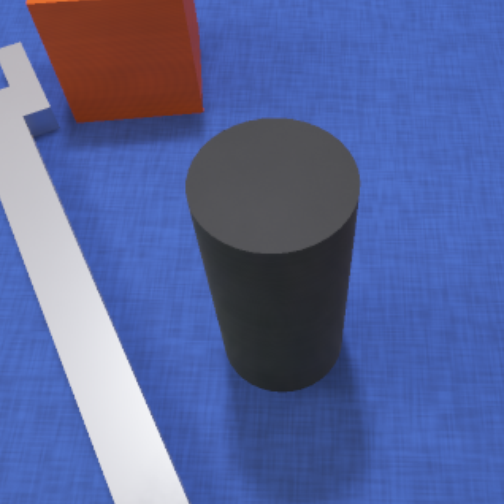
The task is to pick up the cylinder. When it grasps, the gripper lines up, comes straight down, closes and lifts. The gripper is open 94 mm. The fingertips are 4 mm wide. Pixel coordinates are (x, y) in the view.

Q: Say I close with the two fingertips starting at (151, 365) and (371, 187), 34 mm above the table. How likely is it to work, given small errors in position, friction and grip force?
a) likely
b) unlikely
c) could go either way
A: a
